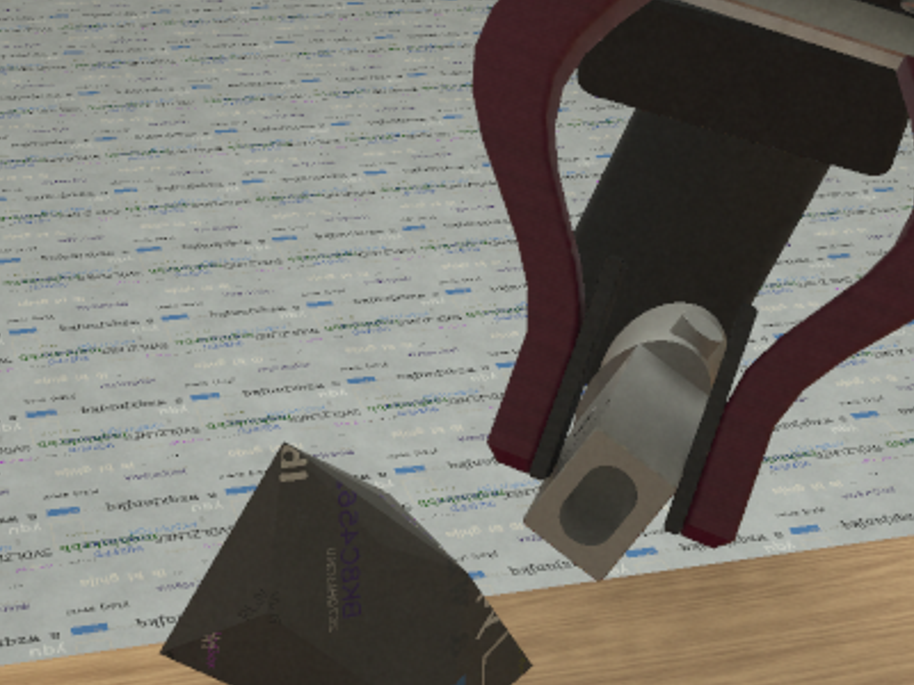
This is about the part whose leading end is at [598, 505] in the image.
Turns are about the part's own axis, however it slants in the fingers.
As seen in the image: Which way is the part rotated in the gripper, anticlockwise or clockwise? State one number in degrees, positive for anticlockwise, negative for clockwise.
-18

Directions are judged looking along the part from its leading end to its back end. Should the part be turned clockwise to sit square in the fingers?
no

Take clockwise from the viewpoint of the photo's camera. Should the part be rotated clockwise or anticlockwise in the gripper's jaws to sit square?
anticlockwise

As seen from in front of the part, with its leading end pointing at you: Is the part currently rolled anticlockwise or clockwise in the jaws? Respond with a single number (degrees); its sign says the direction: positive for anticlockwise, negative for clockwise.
-18
